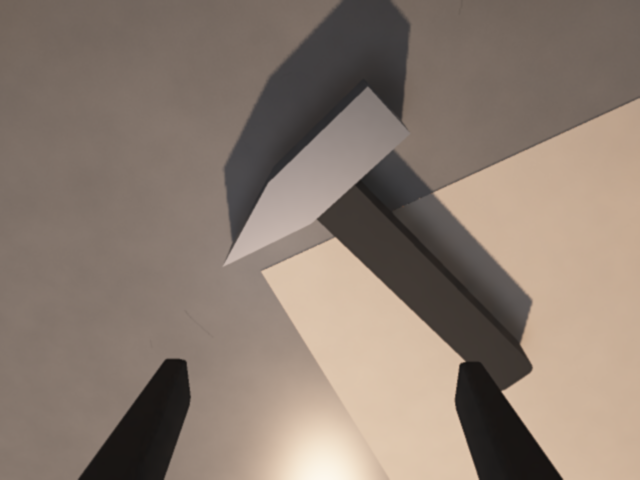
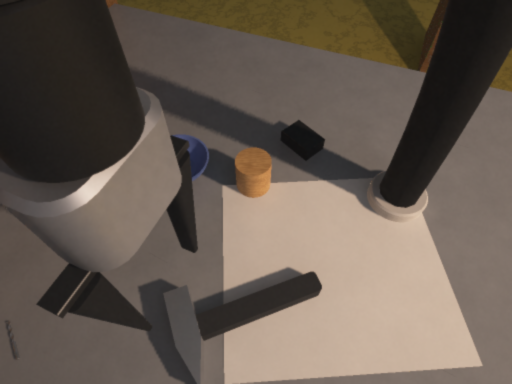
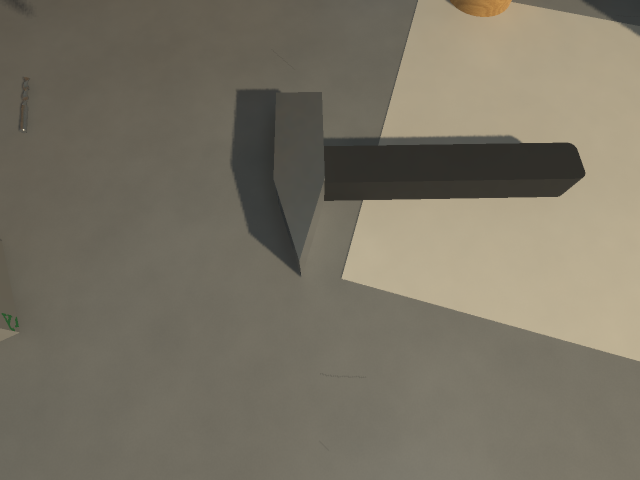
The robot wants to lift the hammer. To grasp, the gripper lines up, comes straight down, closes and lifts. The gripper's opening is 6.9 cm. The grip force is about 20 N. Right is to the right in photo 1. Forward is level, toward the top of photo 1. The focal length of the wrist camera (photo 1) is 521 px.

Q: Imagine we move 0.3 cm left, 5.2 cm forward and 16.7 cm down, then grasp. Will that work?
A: No

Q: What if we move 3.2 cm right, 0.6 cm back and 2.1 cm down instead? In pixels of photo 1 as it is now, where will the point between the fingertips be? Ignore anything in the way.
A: [431, 350]
